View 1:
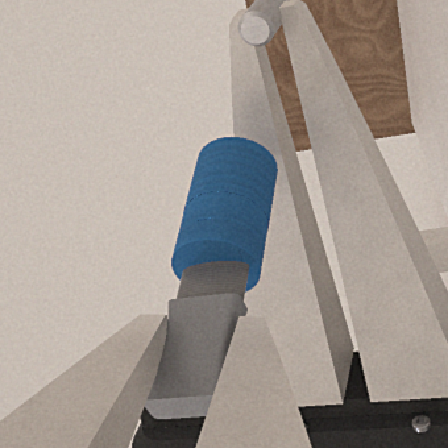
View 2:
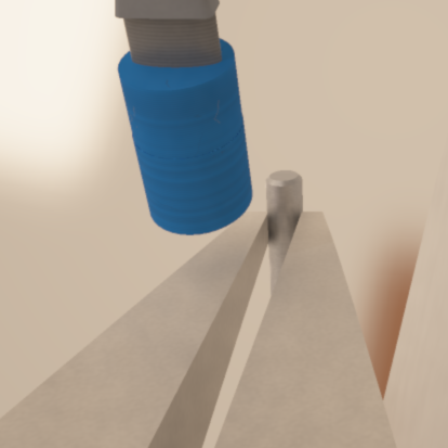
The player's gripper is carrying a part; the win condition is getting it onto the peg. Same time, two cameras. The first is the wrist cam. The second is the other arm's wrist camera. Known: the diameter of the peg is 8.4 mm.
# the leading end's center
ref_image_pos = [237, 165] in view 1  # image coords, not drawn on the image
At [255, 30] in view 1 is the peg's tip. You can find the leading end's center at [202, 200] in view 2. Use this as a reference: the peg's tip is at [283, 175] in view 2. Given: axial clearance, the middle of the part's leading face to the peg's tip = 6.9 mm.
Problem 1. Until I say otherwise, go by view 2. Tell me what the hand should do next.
Tilt the part's rear end 3° right and 18° to the far side, pivoting on its leading end. Shift the part 16.8 mm right and 26.1 mm to the far side. Then slide it straight on.
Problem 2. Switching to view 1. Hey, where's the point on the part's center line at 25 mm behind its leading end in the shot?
[220, 248]
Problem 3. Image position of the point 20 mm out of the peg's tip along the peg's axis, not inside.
[232, 61]
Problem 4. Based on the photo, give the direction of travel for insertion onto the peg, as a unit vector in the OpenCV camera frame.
[0.17, -0.44, 0.88]
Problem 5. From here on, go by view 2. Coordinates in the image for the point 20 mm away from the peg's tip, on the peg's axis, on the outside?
[280, 91]
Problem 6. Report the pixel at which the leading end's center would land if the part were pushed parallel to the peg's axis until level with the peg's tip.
[204, 234]
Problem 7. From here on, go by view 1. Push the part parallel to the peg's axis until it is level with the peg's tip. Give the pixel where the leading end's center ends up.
[245, 152]
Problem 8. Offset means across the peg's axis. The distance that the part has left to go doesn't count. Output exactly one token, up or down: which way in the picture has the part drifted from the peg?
down
